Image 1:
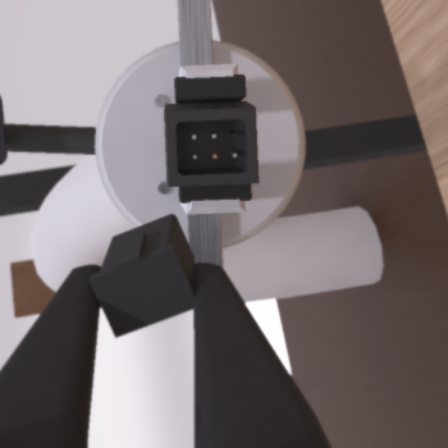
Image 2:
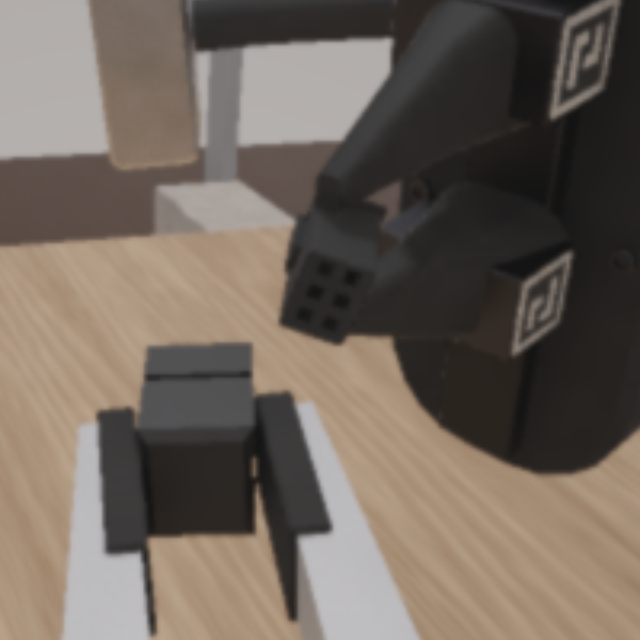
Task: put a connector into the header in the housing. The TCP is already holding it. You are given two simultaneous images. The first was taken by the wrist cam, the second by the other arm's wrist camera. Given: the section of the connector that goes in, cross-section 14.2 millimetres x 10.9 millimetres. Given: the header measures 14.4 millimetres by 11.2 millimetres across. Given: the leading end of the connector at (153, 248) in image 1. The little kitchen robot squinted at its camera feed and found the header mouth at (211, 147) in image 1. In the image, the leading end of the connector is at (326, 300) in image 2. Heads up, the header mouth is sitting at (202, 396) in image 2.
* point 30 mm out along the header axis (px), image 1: (220, 170)
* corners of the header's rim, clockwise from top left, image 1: (175, 121), (245, 118), (247, 172), (177, 175)
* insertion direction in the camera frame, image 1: [0.02, 0.00, 1.00]
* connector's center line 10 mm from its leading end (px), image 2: (330, 266)
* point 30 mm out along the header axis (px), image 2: (206, 302)
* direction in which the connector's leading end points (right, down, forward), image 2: [-0.18, 0.68, -0.71]
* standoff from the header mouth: 5.6 mm
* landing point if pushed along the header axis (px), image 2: (328, 319)
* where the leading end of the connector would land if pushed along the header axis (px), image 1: (154, 241)

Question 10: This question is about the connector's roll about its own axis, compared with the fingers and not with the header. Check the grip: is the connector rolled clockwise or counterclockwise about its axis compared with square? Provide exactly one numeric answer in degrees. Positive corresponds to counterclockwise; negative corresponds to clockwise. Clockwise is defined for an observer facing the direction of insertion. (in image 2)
+20

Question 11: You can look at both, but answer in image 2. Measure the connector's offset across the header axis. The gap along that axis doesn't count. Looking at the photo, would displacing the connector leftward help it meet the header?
Yes

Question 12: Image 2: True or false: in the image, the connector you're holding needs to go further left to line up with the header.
True

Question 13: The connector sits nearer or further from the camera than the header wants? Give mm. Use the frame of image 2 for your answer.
Nearer, 12.5 mm.

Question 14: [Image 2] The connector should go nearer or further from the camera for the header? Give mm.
Further, 12.5 mm.

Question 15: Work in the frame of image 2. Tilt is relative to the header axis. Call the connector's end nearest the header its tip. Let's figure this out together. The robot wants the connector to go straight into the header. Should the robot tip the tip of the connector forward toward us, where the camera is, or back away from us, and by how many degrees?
Forward toward us, 3 degrees.

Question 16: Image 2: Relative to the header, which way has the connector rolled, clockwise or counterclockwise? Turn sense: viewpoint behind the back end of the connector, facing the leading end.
counterclockwise

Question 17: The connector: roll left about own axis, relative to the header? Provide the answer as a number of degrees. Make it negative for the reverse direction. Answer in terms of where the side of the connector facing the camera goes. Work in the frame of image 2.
-20

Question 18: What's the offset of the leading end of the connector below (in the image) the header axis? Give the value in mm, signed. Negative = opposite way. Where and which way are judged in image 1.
+19.6

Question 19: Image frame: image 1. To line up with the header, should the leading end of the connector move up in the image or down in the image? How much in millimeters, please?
19.6 mm up
